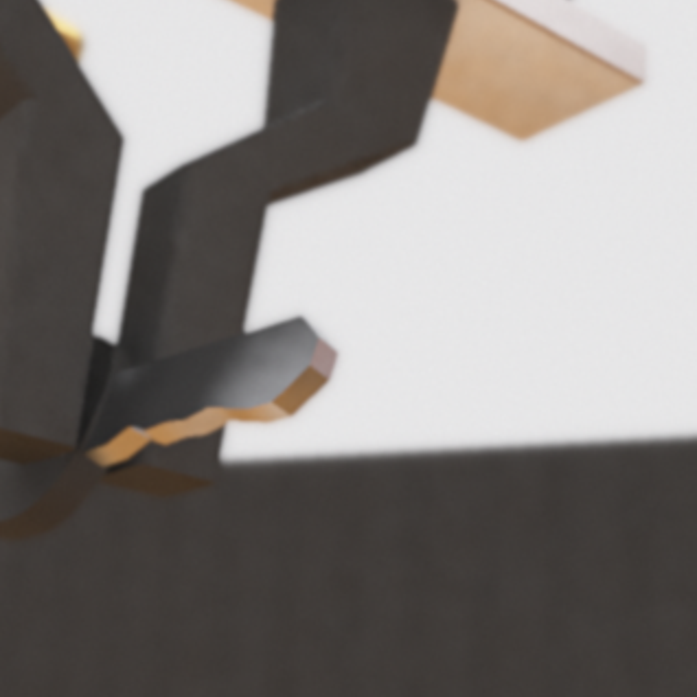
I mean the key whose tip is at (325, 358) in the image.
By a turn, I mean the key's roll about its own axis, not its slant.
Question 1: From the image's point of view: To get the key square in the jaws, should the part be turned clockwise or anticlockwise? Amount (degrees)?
Anticlockwise, 15 degrees
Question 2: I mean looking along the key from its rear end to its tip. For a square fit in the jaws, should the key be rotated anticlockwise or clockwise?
Clockwise
